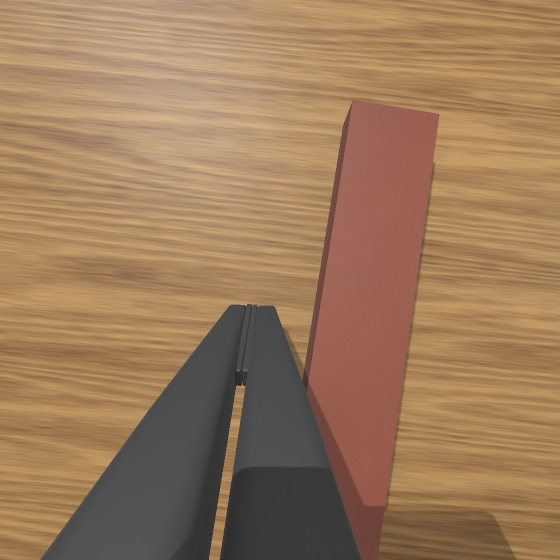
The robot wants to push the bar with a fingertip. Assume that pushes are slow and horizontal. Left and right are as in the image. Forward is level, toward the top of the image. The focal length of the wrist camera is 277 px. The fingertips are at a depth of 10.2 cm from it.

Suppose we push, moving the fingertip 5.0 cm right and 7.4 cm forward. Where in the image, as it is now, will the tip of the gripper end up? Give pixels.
(384, 115)

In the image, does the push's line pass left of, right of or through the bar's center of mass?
Left of it

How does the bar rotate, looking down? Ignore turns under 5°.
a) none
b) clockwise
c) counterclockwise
b

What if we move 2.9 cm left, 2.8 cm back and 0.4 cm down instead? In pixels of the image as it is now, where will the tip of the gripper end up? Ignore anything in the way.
(175, 385)

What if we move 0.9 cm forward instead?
(252, 286)
